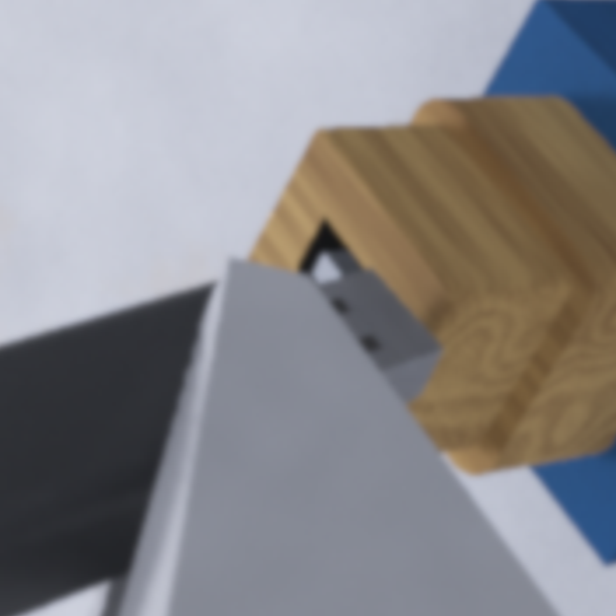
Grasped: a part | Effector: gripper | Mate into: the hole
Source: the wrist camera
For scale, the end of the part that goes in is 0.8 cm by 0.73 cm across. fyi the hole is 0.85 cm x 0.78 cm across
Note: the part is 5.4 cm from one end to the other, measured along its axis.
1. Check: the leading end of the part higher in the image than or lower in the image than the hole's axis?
lower
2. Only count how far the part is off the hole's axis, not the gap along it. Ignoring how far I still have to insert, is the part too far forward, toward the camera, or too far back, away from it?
It's too far forward.
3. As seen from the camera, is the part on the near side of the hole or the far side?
near
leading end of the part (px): (391, 344)
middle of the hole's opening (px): (332, 294)
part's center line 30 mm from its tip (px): (50, 463)
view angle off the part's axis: 48°
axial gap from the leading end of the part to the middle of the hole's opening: 3 mm
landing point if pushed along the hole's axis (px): (417, 340)
